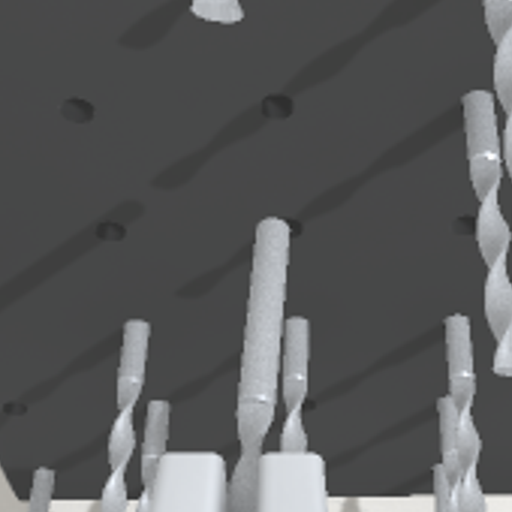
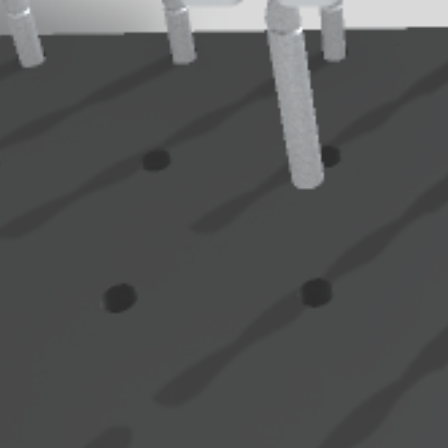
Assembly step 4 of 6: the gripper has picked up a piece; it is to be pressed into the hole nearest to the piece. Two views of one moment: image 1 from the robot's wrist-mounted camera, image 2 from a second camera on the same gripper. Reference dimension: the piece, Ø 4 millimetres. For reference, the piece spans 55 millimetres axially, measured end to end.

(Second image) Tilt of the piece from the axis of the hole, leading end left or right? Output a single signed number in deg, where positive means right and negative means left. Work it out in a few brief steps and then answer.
Leading end at [308, 180]
20 mm back along its center line: [289, 57]
If it were straight, that would be at [296, 58]
The difference has a component of 7.2 px left
At about 8.61 px/mm, that's 7.2 / 8.61 = 0.8 mm
Its rear end leans asin(0.8 / 20) = 2° that way, so its leading end points right
Answer: 2
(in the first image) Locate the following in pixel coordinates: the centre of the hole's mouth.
[277, 107]
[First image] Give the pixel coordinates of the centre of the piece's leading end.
[273, 226]
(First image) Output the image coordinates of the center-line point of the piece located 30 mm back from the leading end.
[251, 453]
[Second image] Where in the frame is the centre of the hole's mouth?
[316, 292]
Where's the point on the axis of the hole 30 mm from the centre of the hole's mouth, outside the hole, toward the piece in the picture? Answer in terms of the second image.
[300, 133]
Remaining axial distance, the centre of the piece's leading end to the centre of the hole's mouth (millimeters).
20.9 mm
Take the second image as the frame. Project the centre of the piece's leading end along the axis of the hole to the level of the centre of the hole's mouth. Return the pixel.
[318, 287]
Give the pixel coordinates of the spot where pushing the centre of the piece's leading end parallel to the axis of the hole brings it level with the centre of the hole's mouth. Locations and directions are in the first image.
[278, 102]
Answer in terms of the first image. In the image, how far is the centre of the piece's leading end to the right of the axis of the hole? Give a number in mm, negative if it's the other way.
0.2
